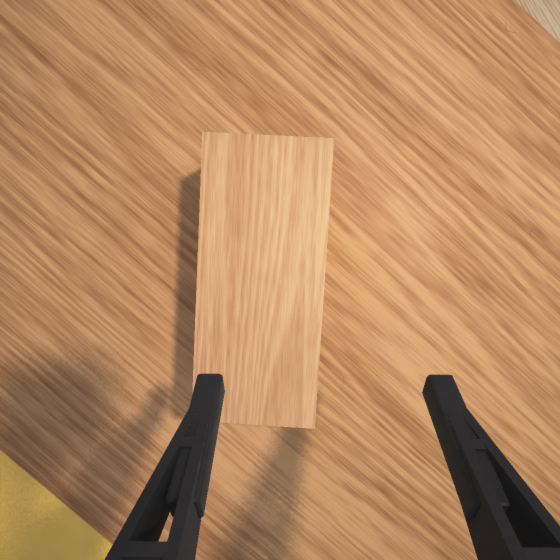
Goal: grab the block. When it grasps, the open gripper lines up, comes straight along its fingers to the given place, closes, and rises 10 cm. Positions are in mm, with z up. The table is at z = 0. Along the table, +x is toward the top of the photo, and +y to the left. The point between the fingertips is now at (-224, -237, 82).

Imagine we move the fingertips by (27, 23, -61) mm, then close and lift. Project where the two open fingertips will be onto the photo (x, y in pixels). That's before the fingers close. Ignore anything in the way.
(197, 278) and (329, 277)

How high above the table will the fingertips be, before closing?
20 mm

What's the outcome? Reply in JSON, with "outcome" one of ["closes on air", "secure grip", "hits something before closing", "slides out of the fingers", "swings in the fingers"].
{"outcome": "secure grip"}

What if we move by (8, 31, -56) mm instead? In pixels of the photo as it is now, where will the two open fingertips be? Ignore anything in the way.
(177, 322) and (312, 322)

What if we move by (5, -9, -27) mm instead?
(259, 343) and (422, 344)

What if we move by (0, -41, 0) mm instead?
(356, 383) and (559, 384)

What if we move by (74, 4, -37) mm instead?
(228, 163) and (387, 161)

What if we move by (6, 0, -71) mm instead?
(248, 320) and (373, 320)

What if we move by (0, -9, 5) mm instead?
(251, 388) and (460, 389)

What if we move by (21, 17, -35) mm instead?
(195, 300) and (350, 299)

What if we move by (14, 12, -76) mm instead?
(226, 301) and (348, 301)
